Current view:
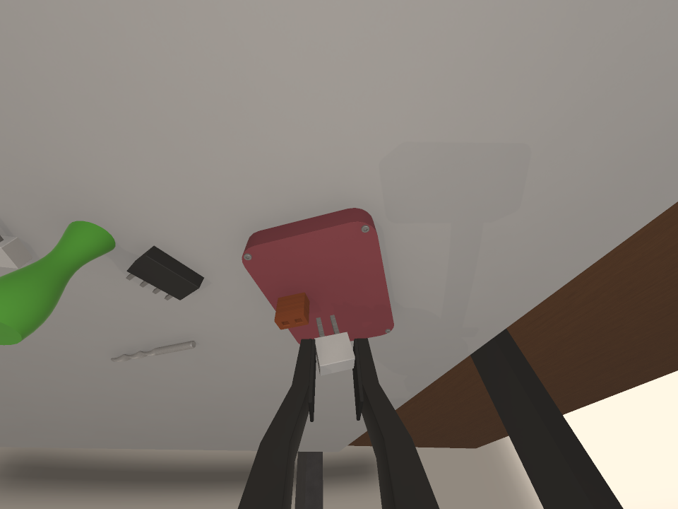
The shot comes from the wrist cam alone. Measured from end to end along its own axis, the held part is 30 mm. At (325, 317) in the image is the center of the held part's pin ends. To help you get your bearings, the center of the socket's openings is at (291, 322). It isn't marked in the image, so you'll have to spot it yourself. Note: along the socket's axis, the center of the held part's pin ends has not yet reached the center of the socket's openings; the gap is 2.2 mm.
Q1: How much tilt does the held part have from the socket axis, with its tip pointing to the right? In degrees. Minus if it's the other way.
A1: -10

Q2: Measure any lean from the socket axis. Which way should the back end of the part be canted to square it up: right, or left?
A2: It should be canted left.

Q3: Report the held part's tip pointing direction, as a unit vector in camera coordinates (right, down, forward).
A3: [-0.24, -0.58, 0.78]

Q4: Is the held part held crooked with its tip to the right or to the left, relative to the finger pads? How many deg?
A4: Left, 12°

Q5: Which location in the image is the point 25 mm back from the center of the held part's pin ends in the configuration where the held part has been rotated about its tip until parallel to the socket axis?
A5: (326, 360)

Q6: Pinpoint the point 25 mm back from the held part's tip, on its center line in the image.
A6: (335, 357)

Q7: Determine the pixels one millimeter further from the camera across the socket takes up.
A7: 1.0

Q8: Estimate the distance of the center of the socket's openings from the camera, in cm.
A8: 15.3 cm

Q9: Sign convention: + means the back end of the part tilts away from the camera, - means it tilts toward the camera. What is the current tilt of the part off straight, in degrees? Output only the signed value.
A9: -5

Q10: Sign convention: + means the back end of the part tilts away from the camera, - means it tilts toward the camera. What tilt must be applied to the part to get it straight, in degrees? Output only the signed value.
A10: +5

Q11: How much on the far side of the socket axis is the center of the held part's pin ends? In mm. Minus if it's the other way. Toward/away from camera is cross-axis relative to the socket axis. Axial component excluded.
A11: -8.2

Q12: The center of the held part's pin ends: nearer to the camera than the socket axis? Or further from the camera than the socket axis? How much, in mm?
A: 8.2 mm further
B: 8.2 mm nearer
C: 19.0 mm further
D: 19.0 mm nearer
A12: B

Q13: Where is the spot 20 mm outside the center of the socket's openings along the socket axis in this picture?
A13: (288, 355)

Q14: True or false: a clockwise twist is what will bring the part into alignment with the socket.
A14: False

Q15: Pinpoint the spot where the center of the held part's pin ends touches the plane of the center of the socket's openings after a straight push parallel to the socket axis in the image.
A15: (325, 314)
